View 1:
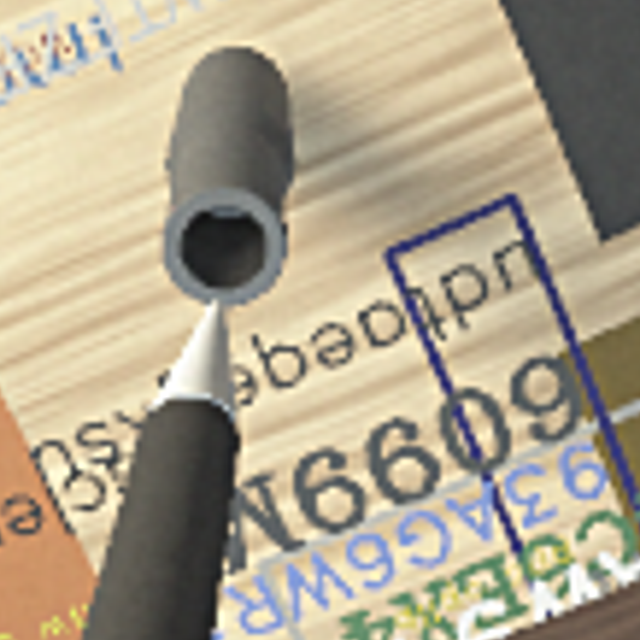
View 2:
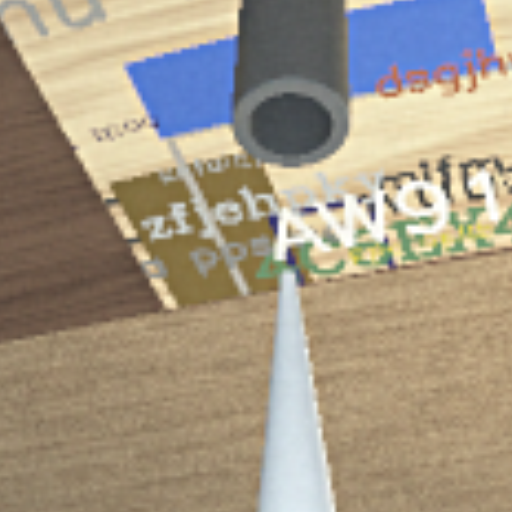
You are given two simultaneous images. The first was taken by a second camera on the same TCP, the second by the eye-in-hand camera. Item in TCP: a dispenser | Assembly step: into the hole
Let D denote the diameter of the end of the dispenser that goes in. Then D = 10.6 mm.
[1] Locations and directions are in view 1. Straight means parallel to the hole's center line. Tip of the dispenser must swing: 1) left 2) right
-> 1
